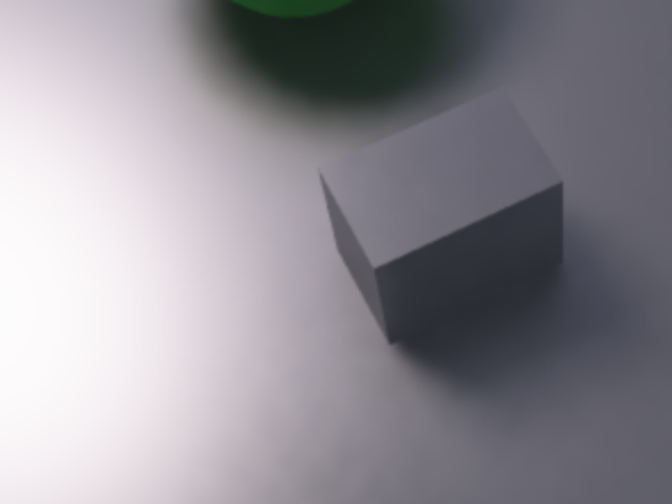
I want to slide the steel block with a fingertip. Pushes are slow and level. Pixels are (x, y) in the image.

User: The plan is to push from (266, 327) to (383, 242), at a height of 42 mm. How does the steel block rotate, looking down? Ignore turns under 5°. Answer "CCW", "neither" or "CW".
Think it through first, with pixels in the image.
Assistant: In the image, it goes mostly right.
The center of mass is at (445, 217). Projected to the push's height, it's at (443, 200).
The push's line passes through the center of mass.
Pushing right, through the center of mass, slides it with almost no turn.
Answer: neither
